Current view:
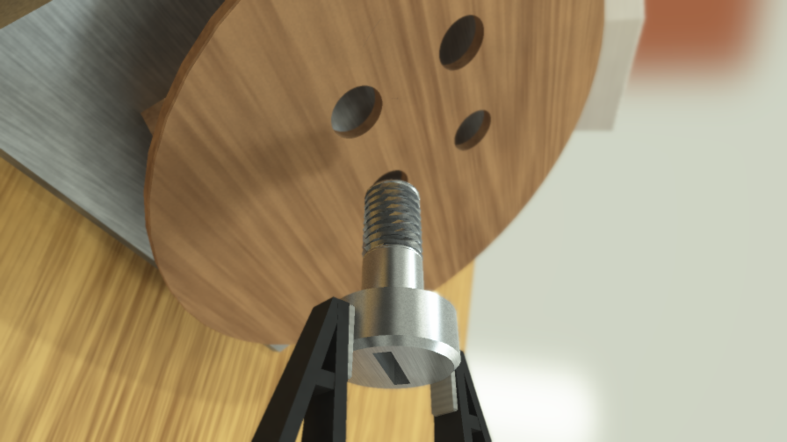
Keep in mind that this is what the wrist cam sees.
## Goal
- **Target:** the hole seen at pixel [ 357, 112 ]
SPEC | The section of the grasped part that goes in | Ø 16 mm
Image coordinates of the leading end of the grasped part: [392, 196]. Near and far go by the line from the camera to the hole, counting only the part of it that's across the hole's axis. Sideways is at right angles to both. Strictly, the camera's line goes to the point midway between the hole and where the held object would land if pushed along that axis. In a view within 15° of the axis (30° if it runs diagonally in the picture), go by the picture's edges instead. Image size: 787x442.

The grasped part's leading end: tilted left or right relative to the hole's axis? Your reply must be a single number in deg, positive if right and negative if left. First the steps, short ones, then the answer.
Leading end at [392, 196]
30 mm back along its center line: [392, 290]
If it were straight, that would be at [458, 268]
The difference has a component of 61.5 px left
At about 4.0 px/mm, that's 61.5 / 4.0 = 15.4 mm
Its tail end leans asin(15.4 / 30) = 31° that way, so its leading end points right
Answer: 31

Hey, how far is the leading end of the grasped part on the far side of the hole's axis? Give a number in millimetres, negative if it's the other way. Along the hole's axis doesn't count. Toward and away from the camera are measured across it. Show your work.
Leading end at [392, 196], hole at [357, 112]
Gap along the axis ≈ 22.0 mm
Pushed straight in, it lands at [352, 153]
Its miss has a component of 26.0 px away from the camera
Scale that way ≈ 2.36 px/mm
Offset = 26.0 / 2.36 = 11.0 mm
Answer: 11.0

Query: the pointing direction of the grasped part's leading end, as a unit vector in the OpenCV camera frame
[0.00, -0.80, 0.60]
